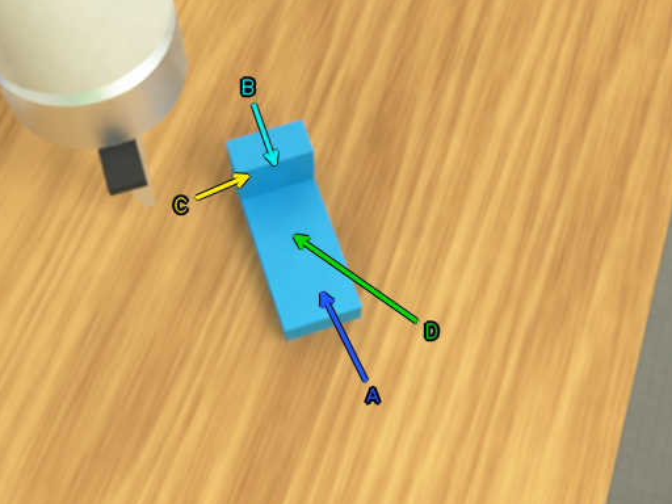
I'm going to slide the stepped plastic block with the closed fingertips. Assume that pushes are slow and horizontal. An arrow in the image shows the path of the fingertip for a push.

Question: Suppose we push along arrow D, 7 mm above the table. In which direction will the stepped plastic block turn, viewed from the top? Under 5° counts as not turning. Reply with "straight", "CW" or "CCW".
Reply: CW
